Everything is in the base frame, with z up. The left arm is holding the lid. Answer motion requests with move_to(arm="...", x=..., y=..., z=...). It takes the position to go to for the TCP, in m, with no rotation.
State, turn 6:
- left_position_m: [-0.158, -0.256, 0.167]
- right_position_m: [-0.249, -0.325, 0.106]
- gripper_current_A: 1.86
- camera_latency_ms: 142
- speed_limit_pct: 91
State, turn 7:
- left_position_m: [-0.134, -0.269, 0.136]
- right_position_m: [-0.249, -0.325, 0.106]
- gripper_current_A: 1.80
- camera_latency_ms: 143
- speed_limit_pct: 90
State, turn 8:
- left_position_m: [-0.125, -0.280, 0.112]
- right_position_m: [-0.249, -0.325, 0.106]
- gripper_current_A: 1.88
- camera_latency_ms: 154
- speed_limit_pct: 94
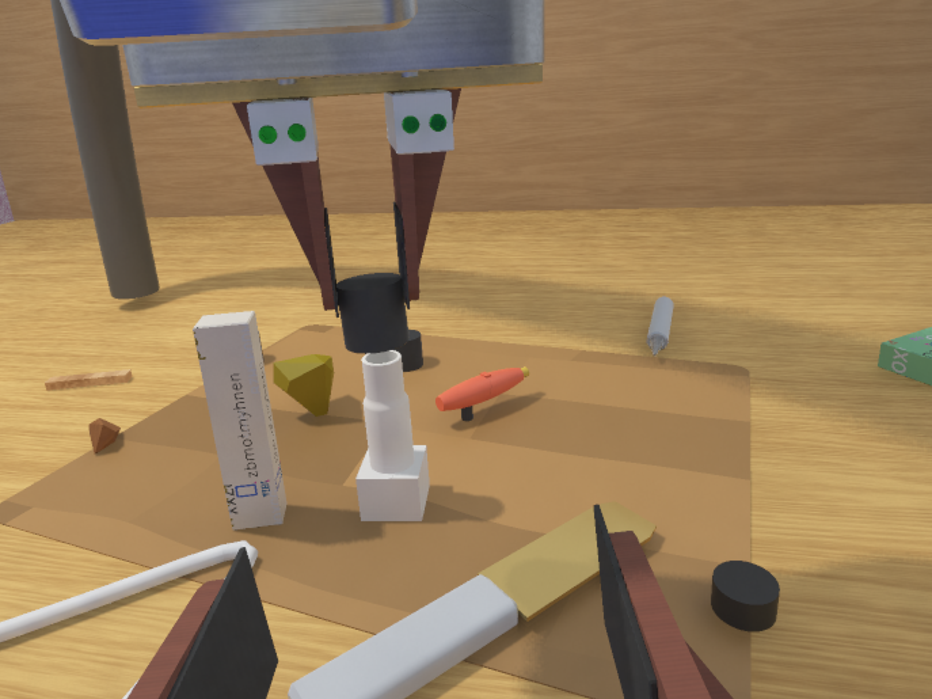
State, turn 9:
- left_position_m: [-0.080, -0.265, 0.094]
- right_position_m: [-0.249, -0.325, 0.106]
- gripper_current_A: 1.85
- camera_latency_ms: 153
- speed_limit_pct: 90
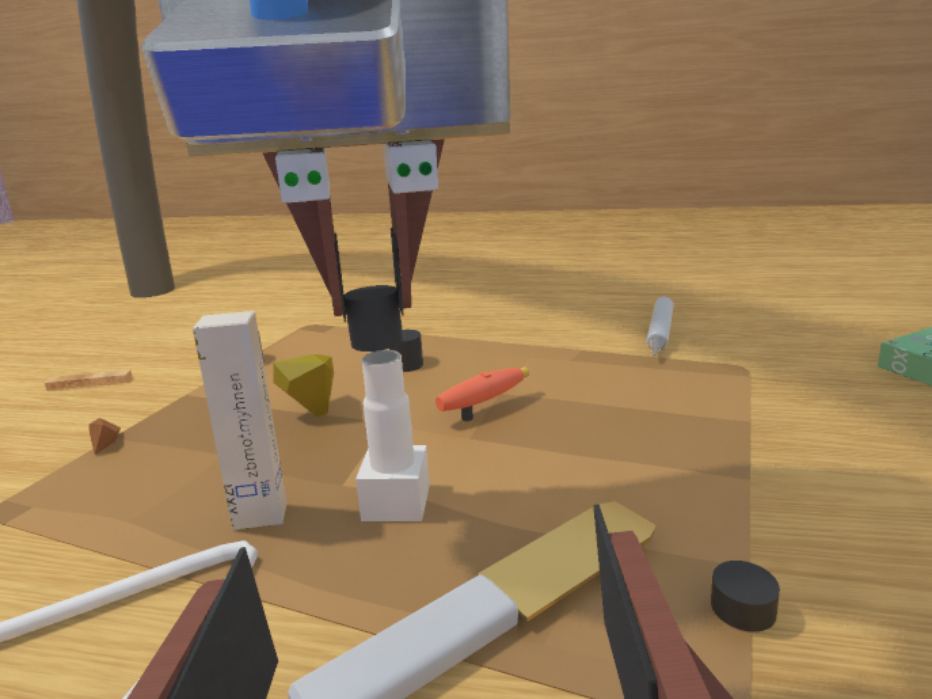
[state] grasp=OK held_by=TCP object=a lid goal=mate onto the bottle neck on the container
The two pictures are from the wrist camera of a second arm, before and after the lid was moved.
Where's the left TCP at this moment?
[-0.080, -0.265, 0.094]

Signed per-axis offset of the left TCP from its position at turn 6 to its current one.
[0.078, -0.009, -0.073]

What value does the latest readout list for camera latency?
153 ms
